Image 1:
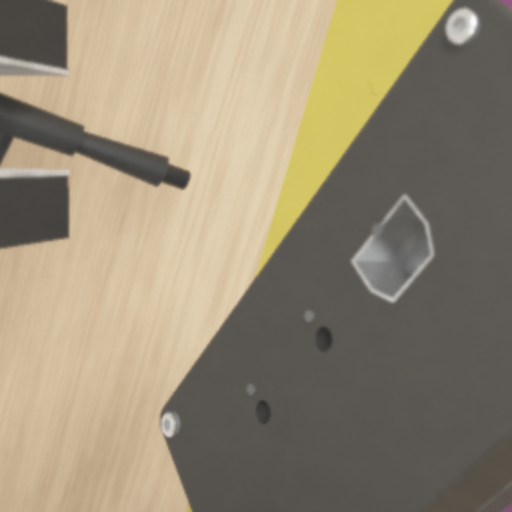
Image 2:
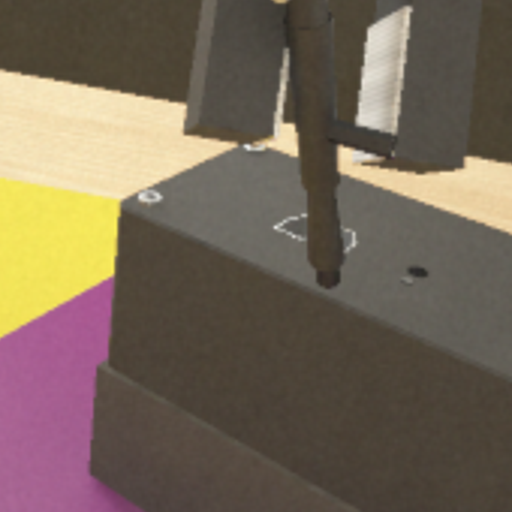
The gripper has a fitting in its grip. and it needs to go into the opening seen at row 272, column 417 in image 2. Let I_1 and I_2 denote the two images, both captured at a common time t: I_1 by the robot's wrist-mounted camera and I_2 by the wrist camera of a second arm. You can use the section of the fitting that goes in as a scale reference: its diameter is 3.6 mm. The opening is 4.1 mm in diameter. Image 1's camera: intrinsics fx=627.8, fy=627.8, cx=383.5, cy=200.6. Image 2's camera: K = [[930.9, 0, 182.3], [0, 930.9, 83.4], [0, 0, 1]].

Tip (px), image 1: (186, 180)
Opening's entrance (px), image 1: (323, 339)
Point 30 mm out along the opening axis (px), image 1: (155, 359)
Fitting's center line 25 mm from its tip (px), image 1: (36, 126)
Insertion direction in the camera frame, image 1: [0.65, 0.08, 0.75]
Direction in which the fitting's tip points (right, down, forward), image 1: [0.75, 0.32, 0.58]
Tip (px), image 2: (328, 280)
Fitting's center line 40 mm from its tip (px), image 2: (310, 53)
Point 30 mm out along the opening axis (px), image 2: (447, 121)
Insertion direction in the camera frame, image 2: [-0.09, 0.94, 0.32]
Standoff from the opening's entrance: 0.012 m
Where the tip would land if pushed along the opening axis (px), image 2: (317, 350)
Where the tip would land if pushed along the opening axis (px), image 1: (243, 187)
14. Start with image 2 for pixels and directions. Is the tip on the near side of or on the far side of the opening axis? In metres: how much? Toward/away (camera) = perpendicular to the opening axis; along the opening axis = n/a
Near side, 0.032 m
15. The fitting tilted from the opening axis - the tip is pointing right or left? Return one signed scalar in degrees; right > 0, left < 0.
9
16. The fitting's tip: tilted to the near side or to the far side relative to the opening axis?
Far side
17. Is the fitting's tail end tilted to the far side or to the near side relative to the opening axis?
Near side
